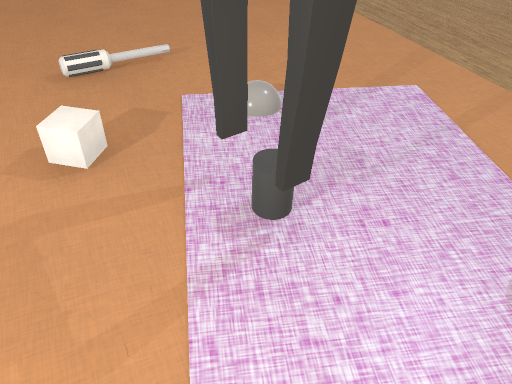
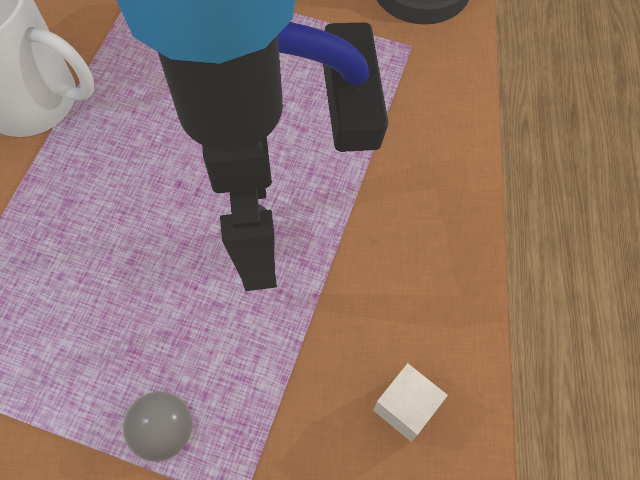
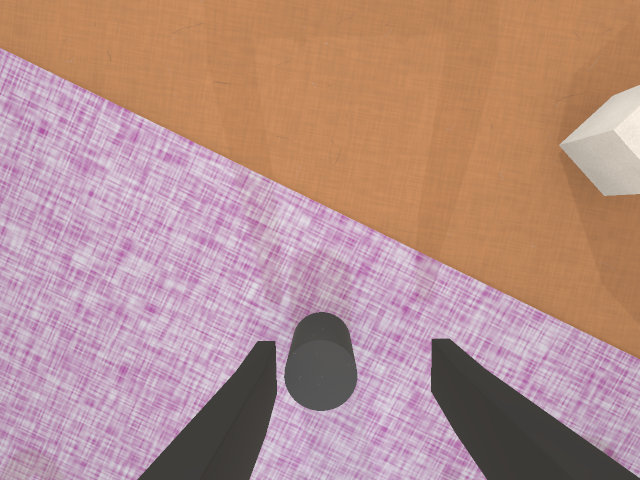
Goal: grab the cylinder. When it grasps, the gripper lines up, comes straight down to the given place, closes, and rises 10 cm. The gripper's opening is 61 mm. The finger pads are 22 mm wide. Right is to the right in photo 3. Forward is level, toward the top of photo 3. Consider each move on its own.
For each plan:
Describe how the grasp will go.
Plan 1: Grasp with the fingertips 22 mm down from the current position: It's held firmly, and lifts cleanly.
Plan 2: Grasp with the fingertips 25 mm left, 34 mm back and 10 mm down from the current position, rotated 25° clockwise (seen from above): The fingers miss it, and close on air.
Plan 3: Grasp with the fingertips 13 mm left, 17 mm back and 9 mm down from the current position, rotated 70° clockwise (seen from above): It's held firmly, and lifts cleanly.
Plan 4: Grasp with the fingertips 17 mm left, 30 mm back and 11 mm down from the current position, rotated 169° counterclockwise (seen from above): The fingers miss it, and close on air.
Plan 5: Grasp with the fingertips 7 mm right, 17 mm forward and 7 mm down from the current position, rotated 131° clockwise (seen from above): A finger hits the cylinder on the way in.
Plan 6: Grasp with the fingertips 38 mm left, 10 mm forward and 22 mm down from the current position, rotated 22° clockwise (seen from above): A finger hits the cylinder on the way in.
